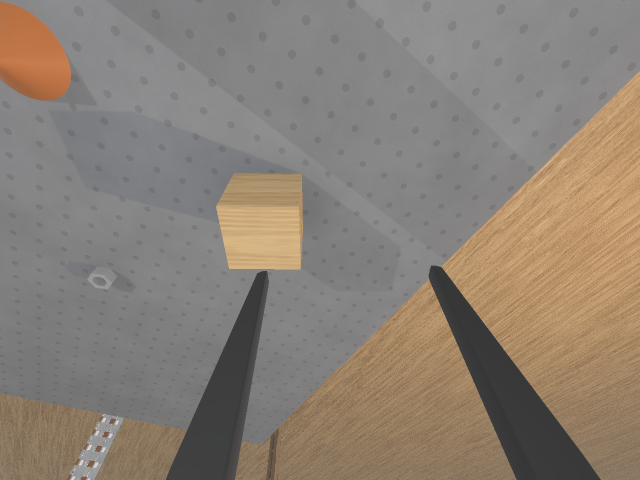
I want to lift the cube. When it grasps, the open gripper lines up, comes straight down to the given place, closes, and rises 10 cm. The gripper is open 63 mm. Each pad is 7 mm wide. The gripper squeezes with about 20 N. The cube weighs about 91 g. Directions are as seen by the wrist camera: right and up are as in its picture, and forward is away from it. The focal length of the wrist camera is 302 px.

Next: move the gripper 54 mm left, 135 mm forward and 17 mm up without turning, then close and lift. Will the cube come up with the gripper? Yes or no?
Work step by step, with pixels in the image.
Open fingertips: (231, 237) and (306, 234)
Their height above the table: 17 mm
Way in: clear.
The fingers overlap it by 37 mm from their tips.
Width at the pads: 53 mm
Once gripped, the pads press on it head-on.
Weight: about 91 g
Center of mass: (266, 220), 22 mm horizontally from the middle of where it's gripped
The pads can hold that.
Answer: Yes

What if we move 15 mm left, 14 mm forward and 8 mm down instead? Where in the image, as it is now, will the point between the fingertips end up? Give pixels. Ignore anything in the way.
(311, 289)

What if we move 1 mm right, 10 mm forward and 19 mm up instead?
(348, 226)

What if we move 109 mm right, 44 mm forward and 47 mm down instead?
(544, 352)

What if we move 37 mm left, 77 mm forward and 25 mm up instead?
(280, 221)

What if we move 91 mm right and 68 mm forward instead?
(486, 261)

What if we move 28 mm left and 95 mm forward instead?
(295, 258)

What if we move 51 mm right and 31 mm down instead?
(480, 354)

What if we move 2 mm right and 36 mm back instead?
(368, 288)
